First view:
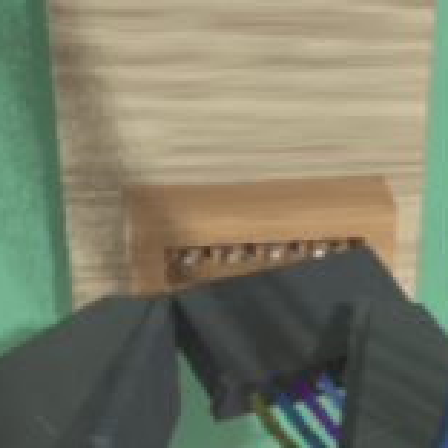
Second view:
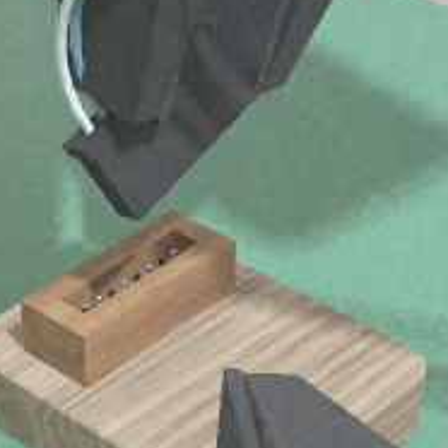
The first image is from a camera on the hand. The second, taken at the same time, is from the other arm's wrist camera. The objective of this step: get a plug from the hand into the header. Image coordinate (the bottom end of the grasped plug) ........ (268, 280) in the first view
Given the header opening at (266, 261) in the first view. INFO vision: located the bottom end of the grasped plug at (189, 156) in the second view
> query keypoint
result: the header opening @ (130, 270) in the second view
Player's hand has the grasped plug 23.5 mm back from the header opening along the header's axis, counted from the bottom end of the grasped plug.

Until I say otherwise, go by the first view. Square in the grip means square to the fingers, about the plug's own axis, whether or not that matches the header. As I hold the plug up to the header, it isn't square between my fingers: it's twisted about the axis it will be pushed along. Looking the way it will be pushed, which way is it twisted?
Clockwise

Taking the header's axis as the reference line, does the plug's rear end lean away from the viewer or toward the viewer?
away

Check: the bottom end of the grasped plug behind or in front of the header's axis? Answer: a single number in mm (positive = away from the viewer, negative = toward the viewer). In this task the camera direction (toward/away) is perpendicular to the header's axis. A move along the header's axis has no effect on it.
-10.2

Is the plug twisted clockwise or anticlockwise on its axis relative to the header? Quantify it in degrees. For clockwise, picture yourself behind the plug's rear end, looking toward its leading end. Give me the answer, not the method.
7° clockwise

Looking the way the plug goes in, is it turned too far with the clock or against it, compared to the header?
With it

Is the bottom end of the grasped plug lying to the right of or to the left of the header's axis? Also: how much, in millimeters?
0.4 mm left

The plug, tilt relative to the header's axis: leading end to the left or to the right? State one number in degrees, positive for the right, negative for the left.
-14

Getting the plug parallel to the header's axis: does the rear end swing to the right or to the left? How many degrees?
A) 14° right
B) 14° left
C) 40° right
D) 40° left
B
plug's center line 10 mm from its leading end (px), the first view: (310, 342)
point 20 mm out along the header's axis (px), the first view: (289, 335)
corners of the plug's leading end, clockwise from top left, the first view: (170, 288), (368, 243), (355, 274), (161, 321)
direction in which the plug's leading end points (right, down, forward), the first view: [-0.53, -0.74, 0.41]
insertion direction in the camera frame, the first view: [-0.24, -0.54, 0.80]
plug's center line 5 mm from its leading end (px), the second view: (172, 132)
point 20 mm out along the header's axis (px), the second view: (129, 163)
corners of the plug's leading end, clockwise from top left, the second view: (236, 94), (258, 97), (139, 222), (120, 216)
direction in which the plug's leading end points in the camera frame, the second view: [0.55, 0.63, 0.55]
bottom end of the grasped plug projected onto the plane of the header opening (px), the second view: (187, 285)
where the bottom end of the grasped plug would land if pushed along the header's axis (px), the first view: (242, 196)
